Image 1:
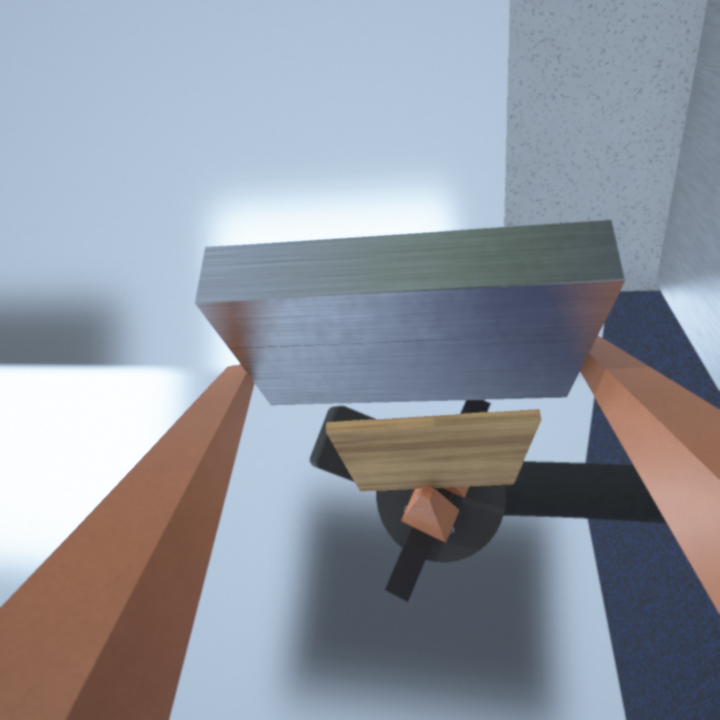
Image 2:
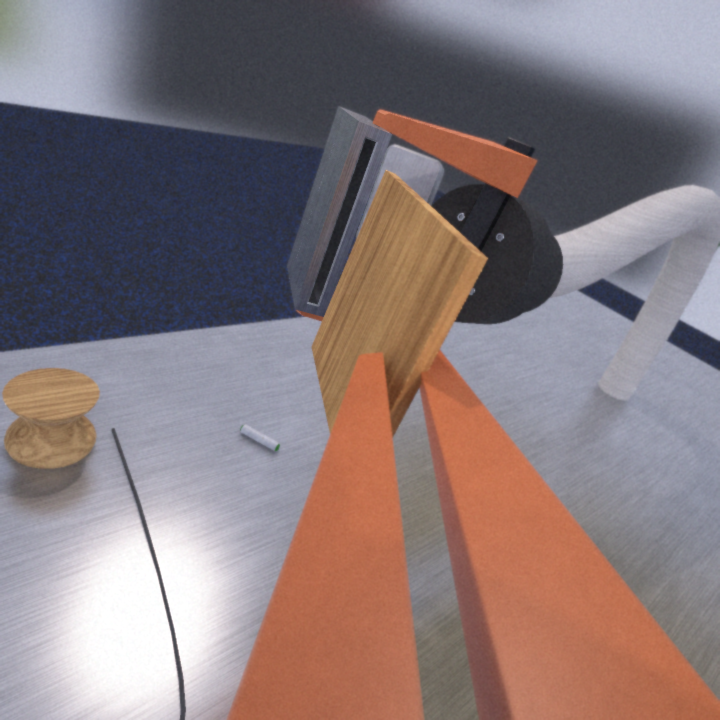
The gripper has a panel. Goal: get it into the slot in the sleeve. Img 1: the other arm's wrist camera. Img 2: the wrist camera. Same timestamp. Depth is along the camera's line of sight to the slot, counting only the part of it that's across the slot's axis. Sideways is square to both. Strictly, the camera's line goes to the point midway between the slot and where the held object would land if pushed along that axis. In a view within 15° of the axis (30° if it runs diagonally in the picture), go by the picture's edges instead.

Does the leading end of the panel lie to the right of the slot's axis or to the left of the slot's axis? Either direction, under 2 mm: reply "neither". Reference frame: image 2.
Left
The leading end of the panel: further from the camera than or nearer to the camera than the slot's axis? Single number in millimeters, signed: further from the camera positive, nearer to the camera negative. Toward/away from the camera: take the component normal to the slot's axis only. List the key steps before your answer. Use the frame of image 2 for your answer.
Leading end at [350, 265], slot at [340, 227]
Gap along the axis ≈ 32.9 mm
Pushed straight in, it lands at [337, 237]
Its miss has a component of 7.3 px further from the camera
Scale that way ≈ 2.42 px/mm
Offset = 7.3 / 2.42 = 3.0 mm
So: 3.0
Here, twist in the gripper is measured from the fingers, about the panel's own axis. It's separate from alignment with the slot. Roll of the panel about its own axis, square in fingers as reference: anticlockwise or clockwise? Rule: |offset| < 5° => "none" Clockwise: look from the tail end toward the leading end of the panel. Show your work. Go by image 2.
Across its leading end, its midline runs from [315, 347] to [390, 171]
Square in the fingers, that would run from [358, 350] to [340, 165]
So it's rolled about 28° clockwise
So: Clockwise
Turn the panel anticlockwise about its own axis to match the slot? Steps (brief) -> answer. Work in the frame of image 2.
Across its leading end, its midline runs from [315, 347] to [390, 171]
Matched to the slot, that would run from [319, 348] to [386, 170]
So it's rolled about 2° clockwise
So: Yes
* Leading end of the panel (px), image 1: [431, 421]
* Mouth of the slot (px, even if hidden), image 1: [413, 378]
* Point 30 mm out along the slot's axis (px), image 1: [418, 417]
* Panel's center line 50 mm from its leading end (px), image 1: [434, 464]
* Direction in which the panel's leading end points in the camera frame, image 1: [-0.14, -0.44, -0.89]
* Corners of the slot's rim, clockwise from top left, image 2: [366, 138], [376, 142], [317, 305], [308, 302]
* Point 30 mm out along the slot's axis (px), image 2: [352, 252]
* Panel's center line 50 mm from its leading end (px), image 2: [379, 329]
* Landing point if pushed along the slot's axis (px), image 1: [428, 378]
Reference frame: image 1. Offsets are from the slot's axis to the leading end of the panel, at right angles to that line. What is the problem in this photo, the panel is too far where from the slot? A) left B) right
B
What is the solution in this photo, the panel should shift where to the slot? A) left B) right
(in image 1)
A
